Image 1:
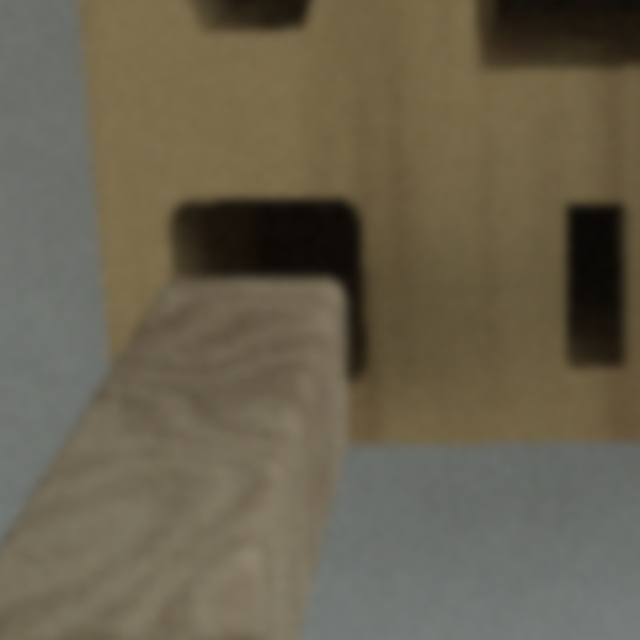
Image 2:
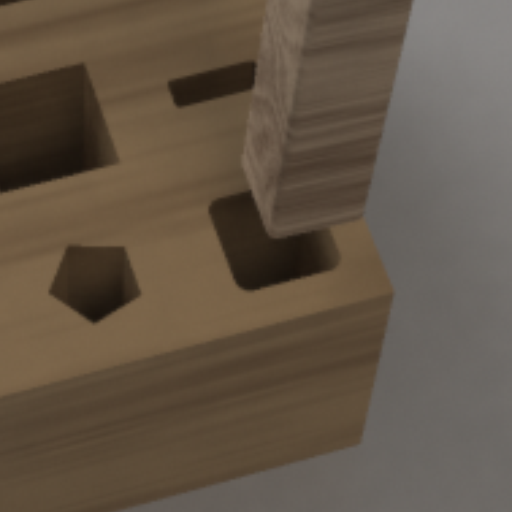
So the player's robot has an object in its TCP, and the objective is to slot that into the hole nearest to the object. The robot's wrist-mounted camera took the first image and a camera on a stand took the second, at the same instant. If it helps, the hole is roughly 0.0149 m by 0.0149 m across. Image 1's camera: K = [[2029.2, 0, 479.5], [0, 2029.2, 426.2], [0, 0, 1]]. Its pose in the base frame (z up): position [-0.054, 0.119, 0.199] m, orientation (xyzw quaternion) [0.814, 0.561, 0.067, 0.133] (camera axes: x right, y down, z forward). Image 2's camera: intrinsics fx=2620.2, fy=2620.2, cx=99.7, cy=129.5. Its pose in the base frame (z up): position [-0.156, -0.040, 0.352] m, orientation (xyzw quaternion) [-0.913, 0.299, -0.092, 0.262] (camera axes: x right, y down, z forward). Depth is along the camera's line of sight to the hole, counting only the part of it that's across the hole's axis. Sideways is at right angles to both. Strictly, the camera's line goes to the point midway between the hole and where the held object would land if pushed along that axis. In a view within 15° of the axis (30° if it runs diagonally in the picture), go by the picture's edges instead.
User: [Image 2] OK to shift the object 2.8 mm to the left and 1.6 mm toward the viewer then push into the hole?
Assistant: Not yet. Tilt the object's tail end 2.1 degrees toward the viewer, pivoting on its tip. Then make that move, and push it straight in.
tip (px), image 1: (254, 368)
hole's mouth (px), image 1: (268, 293)
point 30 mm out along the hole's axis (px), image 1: (201, 402)
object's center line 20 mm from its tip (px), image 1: (215, 462)
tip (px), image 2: (302, 188)
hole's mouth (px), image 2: (274, 234)
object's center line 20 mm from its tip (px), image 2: (319, 101)
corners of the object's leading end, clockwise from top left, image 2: (239, 157), (333, 137), (365, 219), (269, 240)
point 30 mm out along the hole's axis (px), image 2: (290, 113)
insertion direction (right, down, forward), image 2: [-0.01, 0.53, 0.85]
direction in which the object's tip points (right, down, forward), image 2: [-0.04, 0.56, 0.83]
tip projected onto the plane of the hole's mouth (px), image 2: (296, 227)
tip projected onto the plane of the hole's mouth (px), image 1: (273, 333)
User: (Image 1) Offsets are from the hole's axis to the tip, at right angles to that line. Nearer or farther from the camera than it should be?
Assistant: farther
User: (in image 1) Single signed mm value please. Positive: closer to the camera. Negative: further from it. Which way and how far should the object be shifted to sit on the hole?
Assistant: 2.6
